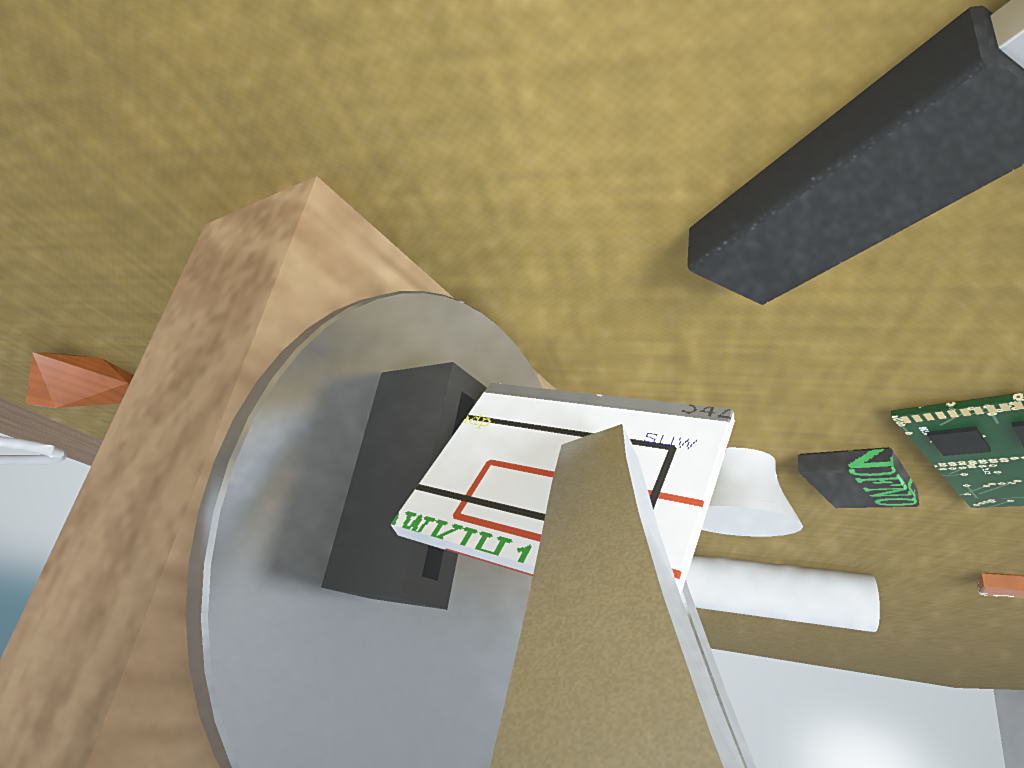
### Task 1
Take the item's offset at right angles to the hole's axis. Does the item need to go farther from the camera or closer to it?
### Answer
Farther from the camera, by 4 mm.
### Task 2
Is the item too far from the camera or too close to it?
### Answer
Too close to the camera, by 4 mm.
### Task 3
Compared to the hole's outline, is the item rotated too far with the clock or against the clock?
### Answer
with
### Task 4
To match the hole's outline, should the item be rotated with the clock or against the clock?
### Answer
against
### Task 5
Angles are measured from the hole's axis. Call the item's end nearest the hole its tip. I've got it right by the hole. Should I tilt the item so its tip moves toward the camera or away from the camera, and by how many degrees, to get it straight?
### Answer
Tip away from the camera, 2.1°
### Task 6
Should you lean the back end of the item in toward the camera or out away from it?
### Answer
toward
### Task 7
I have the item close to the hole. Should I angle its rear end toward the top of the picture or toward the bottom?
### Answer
Top
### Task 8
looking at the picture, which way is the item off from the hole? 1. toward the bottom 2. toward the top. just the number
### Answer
2
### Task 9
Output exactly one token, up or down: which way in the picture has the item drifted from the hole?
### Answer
up
